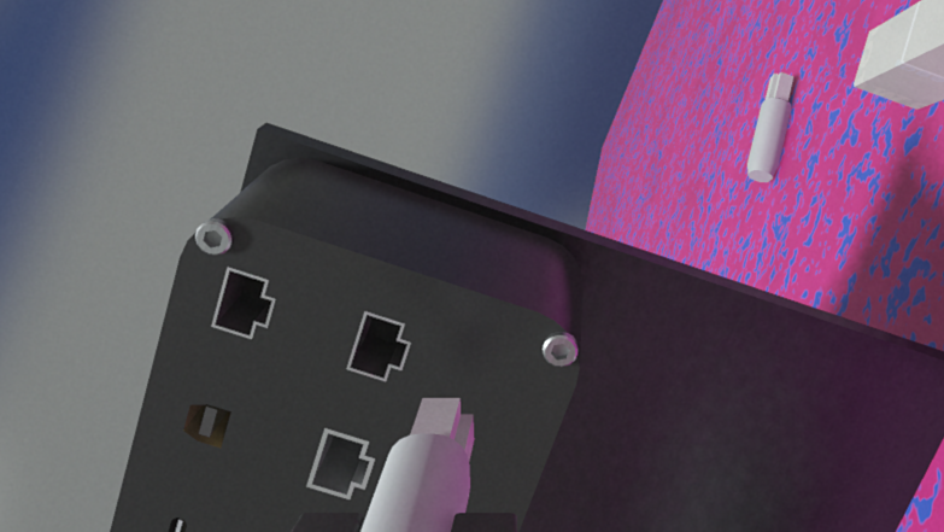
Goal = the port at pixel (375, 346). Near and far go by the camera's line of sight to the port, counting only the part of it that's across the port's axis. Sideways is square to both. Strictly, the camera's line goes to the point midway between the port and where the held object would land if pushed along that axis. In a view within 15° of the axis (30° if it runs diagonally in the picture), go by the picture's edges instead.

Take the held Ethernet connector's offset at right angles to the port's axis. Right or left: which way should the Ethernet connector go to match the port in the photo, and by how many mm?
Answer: Left, 16.9 mm
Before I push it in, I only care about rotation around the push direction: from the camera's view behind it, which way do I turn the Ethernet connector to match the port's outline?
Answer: Clockwise
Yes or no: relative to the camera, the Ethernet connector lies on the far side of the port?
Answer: Yes
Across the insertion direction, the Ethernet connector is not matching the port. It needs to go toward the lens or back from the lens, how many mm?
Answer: Toward the lens, 1.4 mm.
